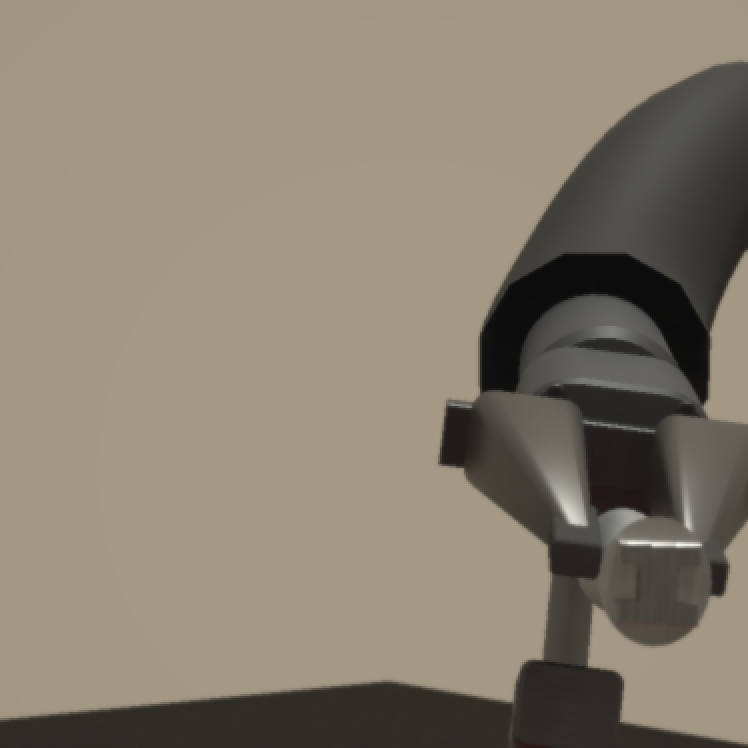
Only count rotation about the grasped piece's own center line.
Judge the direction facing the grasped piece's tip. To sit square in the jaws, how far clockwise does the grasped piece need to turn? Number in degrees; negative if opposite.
5
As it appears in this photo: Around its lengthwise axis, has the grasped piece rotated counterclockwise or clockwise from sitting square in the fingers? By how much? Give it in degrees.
counterclockwise, 5°
